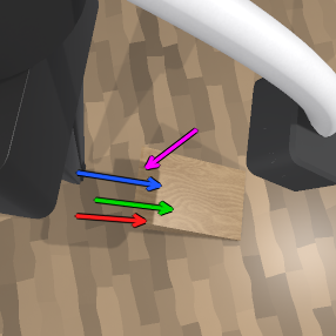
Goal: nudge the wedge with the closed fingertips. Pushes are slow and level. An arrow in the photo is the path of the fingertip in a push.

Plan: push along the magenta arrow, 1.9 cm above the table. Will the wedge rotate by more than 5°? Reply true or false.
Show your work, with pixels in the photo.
The push goes from (195, 130) to (147, 167).
In the photo, it goes mostly left.
The center of mass is at (176, 194).
The push's line passes above the center of mass.
Pushing left, above the center of mass, turns it counterclockwise.
Answer: true
